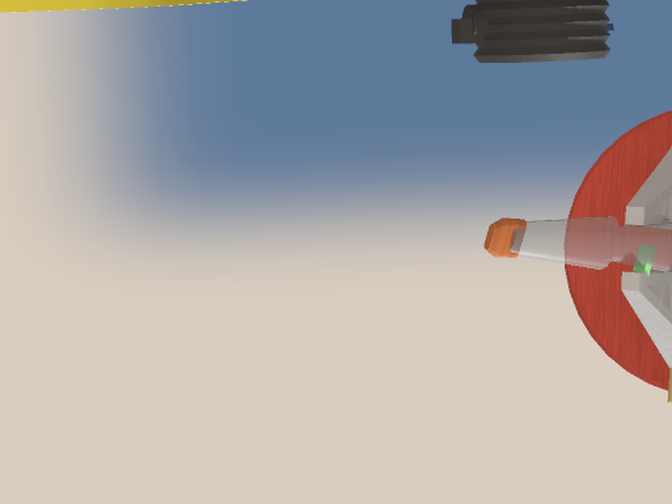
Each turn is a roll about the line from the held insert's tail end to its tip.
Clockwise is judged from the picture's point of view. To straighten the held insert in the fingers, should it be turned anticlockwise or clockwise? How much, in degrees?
17.7° anticlockwise
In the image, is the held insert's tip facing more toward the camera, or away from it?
Toward
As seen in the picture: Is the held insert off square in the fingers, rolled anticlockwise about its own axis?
No
